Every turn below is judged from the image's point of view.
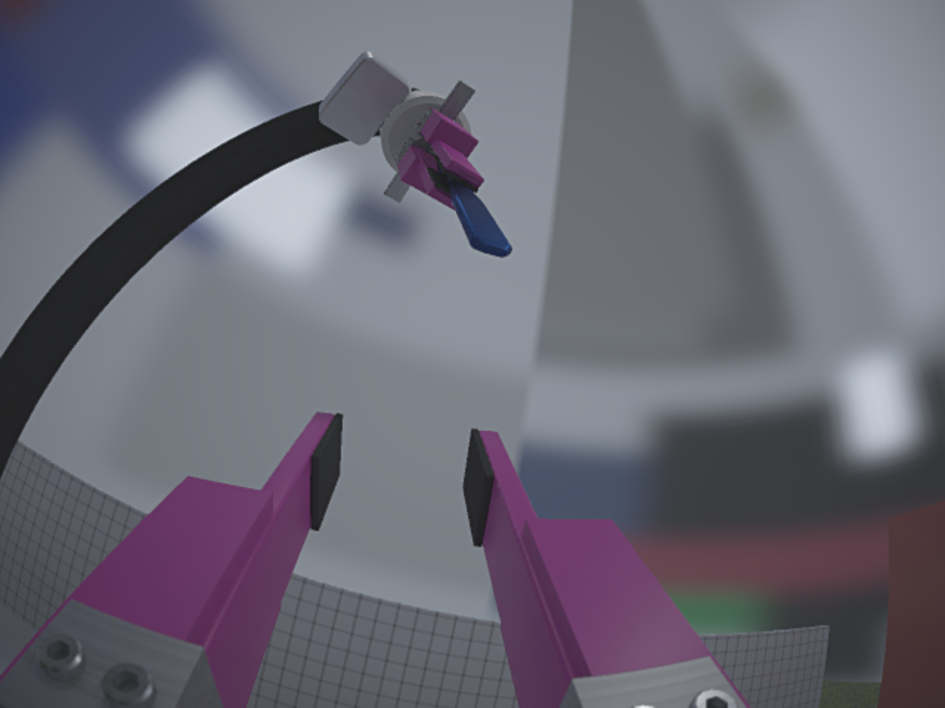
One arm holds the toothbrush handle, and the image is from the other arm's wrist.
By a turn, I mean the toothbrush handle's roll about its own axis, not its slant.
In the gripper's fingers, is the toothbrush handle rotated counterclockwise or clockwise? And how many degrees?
Counterclockwise, 16°
